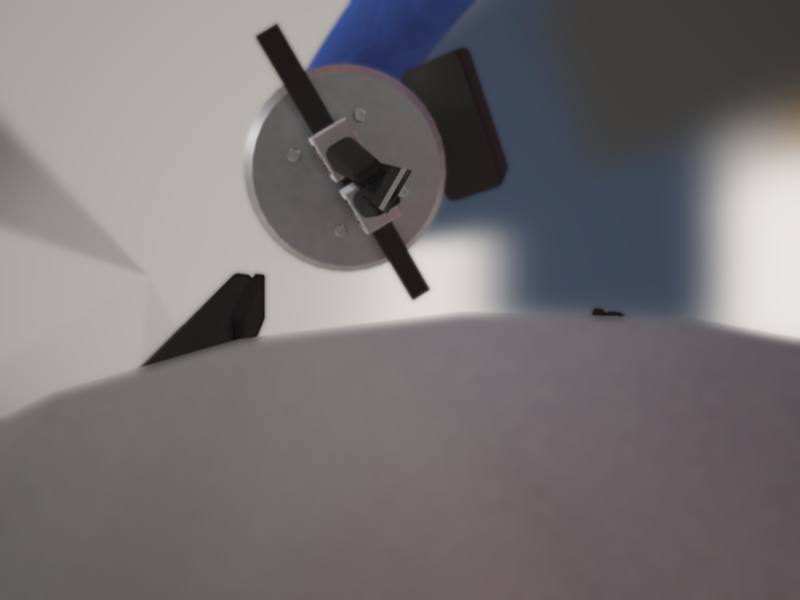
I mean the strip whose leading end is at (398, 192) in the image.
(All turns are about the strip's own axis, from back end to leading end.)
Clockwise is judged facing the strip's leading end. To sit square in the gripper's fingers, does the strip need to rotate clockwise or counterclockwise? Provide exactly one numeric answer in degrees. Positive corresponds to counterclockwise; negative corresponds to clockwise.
-29.0

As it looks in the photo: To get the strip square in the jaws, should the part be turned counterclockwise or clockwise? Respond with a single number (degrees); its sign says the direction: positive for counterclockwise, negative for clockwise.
-29.0

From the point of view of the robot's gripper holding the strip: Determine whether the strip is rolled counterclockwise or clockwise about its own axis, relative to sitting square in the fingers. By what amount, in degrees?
29.0 degrees clockwise

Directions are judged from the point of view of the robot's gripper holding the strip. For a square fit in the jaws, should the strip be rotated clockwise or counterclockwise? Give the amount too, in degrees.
29.0 degrees counterclockwise
